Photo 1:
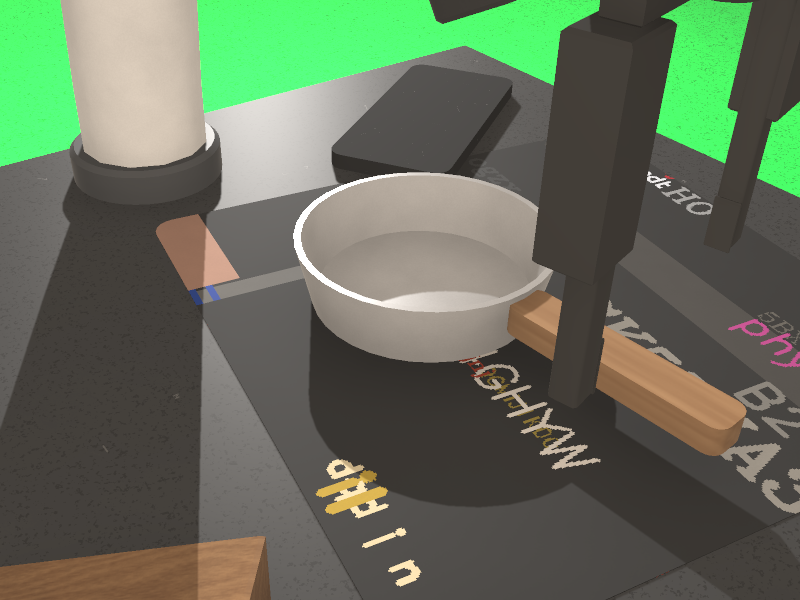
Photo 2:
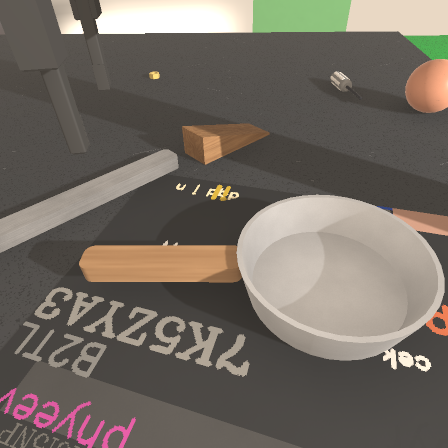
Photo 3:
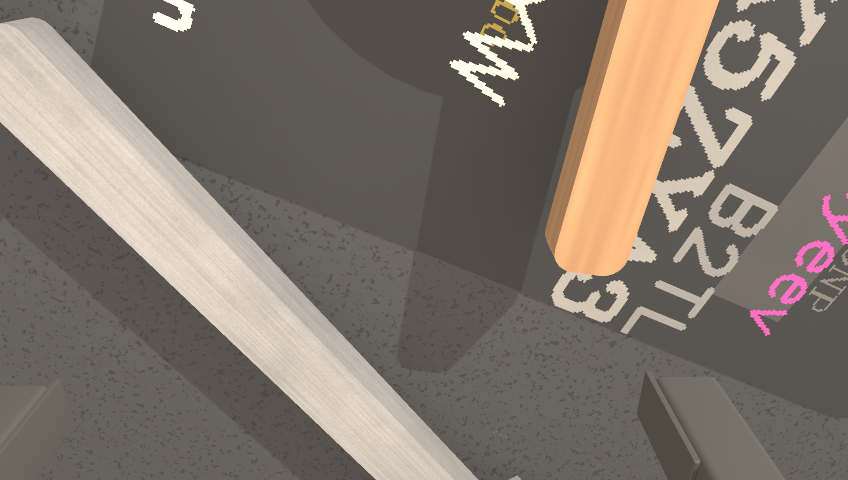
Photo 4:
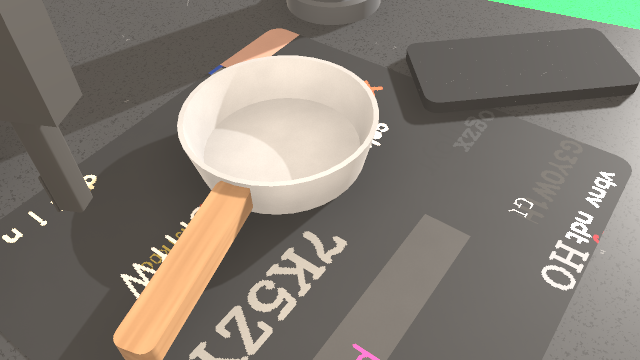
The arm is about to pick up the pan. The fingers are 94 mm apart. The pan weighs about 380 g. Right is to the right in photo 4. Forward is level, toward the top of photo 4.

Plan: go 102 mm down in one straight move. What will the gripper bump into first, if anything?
The pan
